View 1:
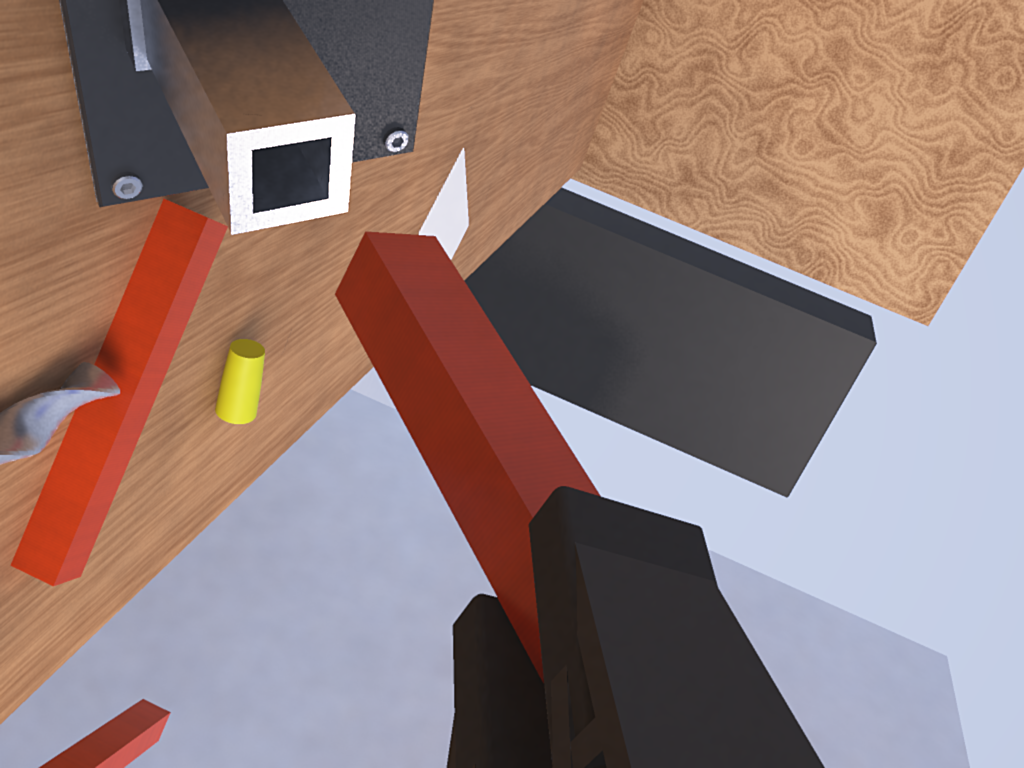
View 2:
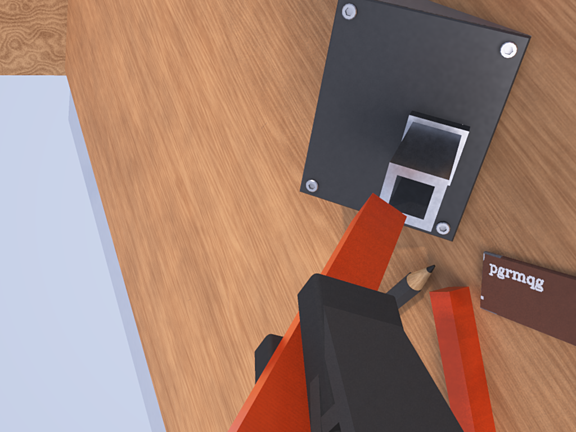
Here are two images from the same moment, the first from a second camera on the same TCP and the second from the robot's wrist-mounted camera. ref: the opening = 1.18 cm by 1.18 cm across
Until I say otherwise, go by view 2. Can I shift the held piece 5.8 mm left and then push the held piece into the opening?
No. That move goes the wrong way. Turn the held piece 19° counterclockwise, as seen from its back end. Shift the held piece 5.8 mm right. Then slide it straight in.
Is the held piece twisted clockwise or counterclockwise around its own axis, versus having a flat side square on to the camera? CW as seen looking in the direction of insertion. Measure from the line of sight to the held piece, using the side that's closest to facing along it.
Clockwise
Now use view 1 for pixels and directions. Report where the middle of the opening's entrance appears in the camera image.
(291, 175)
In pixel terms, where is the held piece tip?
(385, 264)
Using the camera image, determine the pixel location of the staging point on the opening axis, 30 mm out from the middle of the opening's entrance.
(373, 323)
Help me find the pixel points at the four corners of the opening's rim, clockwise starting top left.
(251, 149), (332, 136), (328, 199), (252, 214)
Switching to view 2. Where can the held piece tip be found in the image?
(378, 219)
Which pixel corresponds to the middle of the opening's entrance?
(410, 197)
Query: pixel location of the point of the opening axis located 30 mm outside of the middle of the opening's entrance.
(391, 242)
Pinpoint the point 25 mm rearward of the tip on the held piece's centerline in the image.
(356, 263)
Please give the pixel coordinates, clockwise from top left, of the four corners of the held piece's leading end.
(372, 192), (407, 216), (384, 244), (351, 221)
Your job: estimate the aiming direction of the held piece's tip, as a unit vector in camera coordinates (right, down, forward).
[0.35, -0.42, 0.84]
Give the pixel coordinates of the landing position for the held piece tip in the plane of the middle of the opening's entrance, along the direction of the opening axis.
(392, 190)
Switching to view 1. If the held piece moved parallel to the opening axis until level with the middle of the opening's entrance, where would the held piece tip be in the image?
(330, 170)
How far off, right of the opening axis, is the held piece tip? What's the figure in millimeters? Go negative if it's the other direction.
5.2
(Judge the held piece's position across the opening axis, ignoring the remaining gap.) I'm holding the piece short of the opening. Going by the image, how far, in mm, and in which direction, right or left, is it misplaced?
5.2 mm, right
